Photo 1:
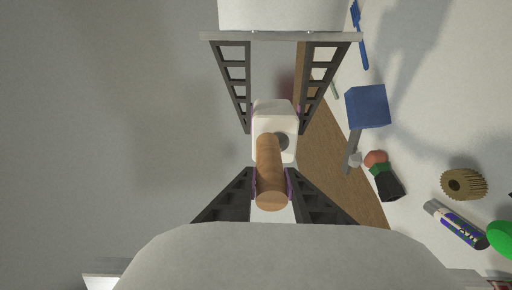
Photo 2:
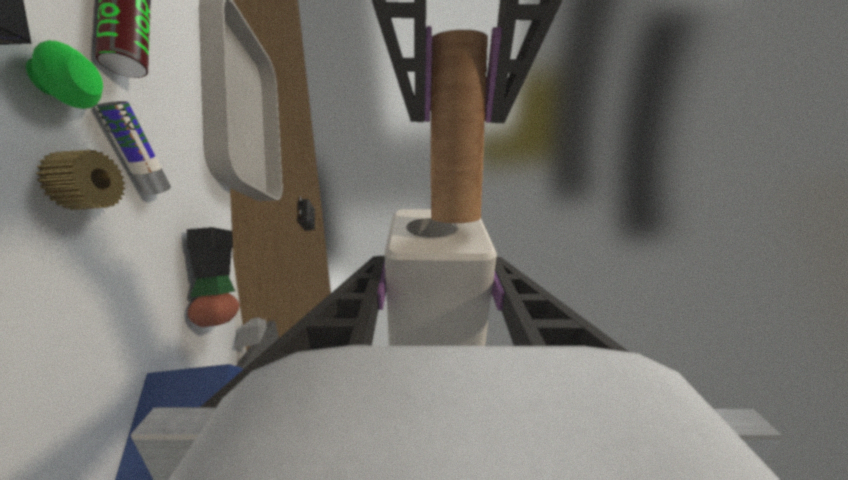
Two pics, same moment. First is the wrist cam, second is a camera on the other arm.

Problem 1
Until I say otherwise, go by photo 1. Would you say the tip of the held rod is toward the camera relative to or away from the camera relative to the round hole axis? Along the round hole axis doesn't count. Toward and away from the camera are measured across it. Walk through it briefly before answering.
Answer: Photo 1: tip at (267, 142), round hole at (278, 142)
Photo 2: tip at (455, 217), round hole at (429, 227)
Let g be the gap along the axis, d the offset away from photo 1's camera, and s the offset to the right in photo 1
s ≈ -9.1 mm
In photo 1 it looks -1.8 mm out along the axis: 0.45 g + 0.89 d + 0.05 s = -1.8
In photo 2 it looks 3.9 mm out along the axis: 0.92 g + 0.39 d - 0.07 s = 3.9
Solving: g = 5.3 mm, d = -4.2 mm
So: Toward
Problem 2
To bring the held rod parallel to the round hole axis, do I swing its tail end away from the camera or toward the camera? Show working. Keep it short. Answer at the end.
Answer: If it were straight, the held rod would be seen about 26° from end-on
It's seen about 35° from end-on
Its tail end leans 35 - 26 = 9° away from the camera, so its tip points toward the camera
So: Toward
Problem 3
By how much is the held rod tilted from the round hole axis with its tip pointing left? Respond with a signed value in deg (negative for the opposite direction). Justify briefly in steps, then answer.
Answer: Tip at (267, 142)
50 mm back along its center line: (270, 189)
If it were straight, that would be at (269, 179)
The difference has a component of 0.2 px right
At about 1.67 px/mm, that's 0.2 / 1.67 = 0.1 mm
Its tail end leans asin(0.1 / 50) = 0° that way
So: 0
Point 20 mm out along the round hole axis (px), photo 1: (280, 154)
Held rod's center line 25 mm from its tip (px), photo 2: (456, 148)
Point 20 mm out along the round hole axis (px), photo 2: (431, 177)
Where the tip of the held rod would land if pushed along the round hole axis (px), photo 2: (454, 230)
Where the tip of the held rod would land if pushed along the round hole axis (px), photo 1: (267, 139)
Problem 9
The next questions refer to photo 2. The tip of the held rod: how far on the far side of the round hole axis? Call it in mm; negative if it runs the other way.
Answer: -2.0
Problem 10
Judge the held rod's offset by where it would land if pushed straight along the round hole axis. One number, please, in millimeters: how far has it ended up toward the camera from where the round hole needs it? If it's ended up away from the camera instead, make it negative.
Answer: +2.0 mm
